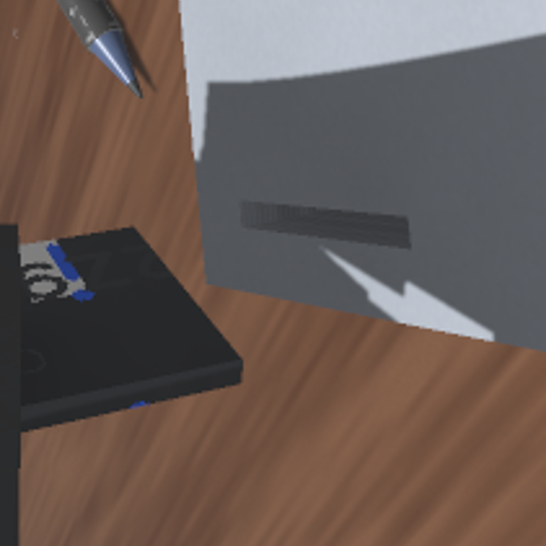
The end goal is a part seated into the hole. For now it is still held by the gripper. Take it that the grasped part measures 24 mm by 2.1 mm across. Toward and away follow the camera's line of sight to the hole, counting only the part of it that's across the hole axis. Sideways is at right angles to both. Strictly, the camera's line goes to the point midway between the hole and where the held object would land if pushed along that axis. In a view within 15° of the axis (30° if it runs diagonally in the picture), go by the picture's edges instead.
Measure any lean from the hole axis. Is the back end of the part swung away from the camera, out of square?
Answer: Yes

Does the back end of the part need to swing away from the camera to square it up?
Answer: No

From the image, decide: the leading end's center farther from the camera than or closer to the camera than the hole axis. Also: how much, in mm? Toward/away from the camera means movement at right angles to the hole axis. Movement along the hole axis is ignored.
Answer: farther, 4.7 mm

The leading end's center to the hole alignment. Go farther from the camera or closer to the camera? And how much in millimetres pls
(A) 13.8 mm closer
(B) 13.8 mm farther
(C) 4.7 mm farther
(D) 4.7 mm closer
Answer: D

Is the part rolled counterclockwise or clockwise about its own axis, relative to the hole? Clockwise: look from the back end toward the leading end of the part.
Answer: clockwise

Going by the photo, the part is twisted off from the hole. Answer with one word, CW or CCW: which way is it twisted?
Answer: CW

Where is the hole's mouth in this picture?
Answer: (317, 222)

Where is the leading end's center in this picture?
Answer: (184, 297)

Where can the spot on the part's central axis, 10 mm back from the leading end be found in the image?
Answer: (73, 318)

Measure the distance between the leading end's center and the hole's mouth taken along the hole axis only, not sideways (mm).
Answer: 12.3 mm

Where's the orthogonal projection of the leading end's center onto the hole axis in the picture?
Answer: (203, 246)

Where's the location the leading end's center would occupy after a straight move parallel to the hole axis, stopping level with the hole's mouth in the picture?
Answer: (297, 271)
